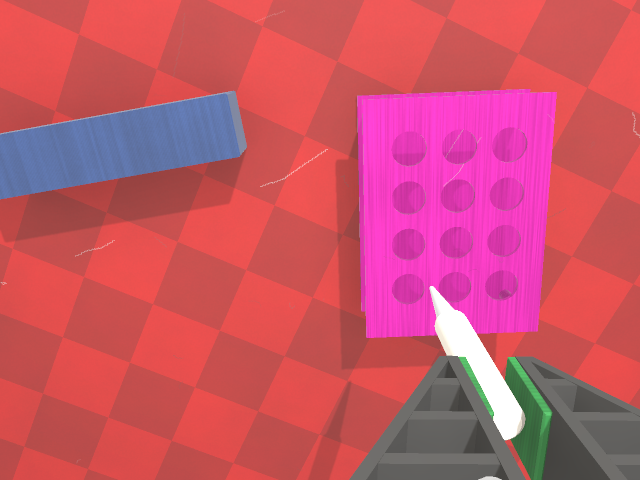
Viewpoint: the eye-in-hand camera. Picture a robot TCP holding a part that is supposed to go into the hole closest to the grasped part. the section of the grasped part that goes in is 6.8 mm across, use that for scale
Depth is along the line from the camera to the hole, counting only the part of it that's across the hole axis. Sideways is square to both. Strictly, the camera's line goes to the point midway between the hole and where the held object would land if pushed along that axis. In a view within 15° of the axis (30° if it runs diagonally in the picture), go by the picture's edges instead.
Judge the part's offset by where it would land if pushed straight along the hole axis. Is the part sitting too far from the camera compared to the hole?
Yes

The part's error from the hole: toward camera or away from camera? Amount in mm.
Away from camera, 2 mm.

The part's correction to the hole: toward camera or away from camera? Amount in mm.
Toward camera, 2 mm.
